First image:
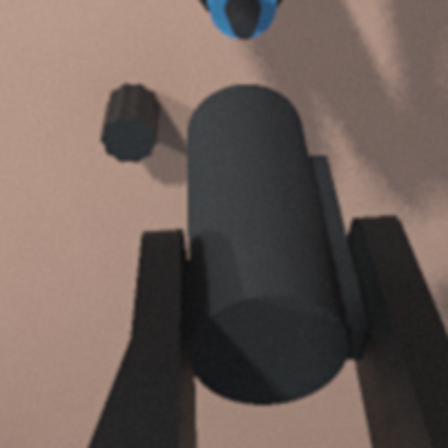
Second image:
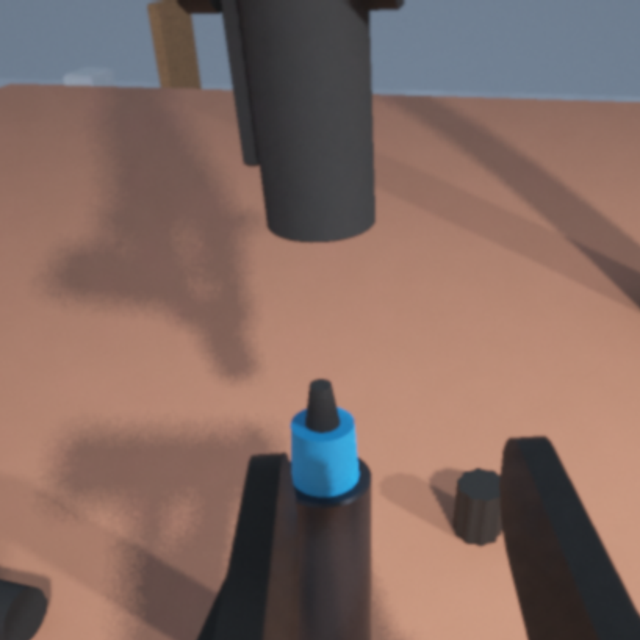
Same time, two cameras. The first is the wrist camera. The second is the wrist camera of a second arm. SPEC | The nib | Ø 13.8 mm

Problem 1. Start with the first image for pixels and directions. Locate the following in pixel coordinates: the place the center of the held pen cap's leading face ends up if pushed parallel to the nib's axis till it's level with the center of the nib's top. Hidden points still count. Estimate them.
(240, 47)

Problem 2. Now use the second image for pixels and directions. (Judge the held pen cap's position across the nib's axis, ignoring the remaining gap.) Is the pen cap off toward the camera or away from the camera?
away from the camera

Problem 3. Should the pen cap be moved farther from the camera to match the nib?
No

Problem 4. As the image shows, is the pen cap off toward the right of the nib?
Yes

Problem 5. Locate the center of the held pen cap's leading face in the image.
(321, 223)

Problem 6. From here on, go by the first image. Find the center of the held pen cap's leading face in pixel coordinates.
(244, 134)

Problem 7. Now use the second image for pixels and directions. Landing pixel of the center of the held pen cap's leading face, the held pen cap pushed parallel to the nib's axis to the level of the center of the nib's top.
(328, 375)

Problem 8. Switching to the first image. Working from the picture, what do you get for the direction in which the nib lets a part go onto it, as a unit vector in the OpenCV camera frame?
[-0.02, -0.65, 0.76]

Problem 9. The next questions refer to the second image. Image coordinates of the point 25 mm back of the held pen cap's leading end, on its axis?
(307, 46)

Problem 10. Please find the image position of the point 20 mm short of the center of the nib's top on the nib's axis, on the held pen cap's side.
(315, 282)

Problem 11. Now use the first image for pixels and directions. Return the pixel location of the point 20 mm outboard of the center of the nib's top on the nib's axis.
(247, 86)

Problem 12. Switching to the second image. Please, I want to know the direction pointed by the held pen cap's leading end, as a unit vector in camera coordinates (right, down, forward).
[0.03, 0.78, 0.62]

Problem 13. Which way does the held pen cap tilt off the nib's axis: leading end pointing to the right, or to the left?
right

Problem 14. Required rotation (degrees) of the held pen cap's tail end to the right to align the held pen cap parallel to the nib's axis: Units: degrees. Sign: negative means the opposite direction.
2

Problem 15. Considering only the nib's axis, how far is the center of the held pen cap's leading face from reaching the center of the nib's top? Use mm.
28.8 mm

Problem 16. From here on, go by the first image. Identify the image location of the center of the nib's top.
(244, 29)

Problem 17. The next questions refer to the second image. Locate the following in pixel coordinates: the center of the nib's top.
(320, 384)

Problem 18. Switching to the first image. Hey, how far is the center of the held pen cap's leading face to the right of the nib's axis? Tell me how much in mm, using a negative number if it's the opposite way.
-0.9

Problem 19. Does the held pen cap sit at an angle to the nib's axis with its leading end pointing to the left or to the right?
left

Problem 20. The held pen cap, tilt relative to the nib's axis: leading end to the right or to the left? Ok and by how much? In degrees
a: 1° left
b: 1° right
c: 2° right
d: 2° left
d

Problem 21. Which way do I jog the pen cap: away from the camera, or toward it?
toward

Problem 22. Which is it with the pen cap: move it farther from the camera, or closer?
Move it closer to the camera, 3.3 mm.
